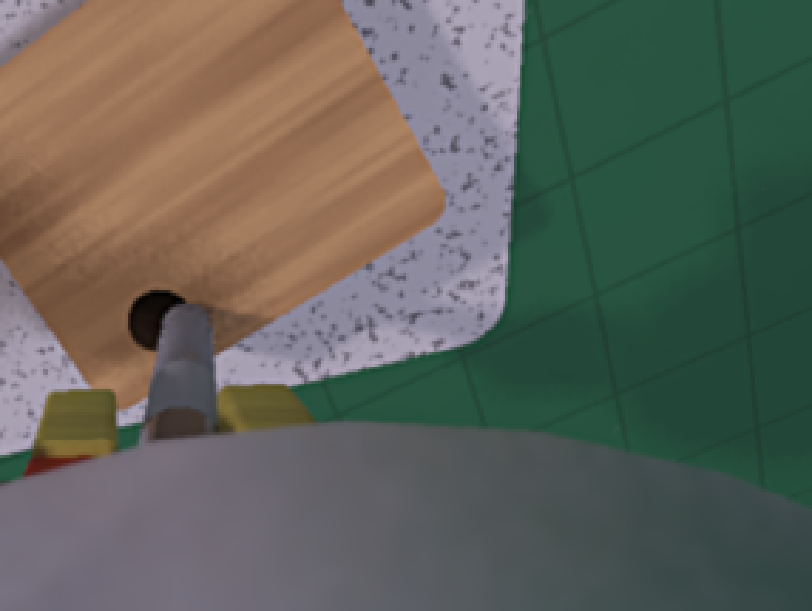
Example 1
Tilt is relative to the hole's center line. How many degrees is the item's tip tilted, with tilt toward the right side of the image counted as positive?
4.8°
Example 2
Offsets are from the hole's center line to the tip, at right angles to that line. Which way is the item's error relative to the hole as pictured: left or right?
Right
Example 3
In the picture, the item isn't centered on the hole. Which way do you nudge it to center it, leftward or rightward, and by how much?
Leftward, 5.7 mm
